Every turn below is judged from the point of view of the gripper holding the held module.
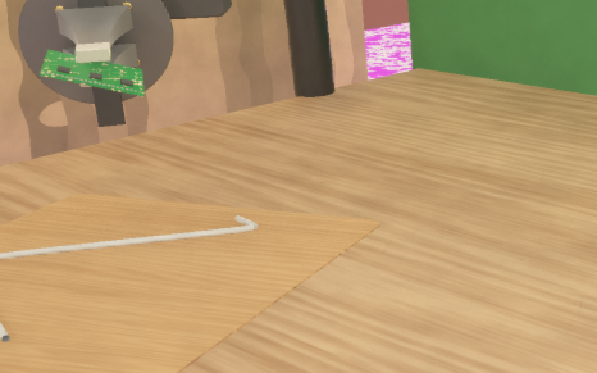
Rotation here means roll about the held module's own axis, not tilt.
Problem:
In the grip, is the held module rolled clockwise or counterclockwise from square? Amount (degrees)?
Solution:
counterclockwise, 19 deg

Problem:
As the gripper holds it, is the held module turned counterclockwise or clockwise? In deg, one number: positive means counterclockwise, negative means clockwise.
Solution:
+19
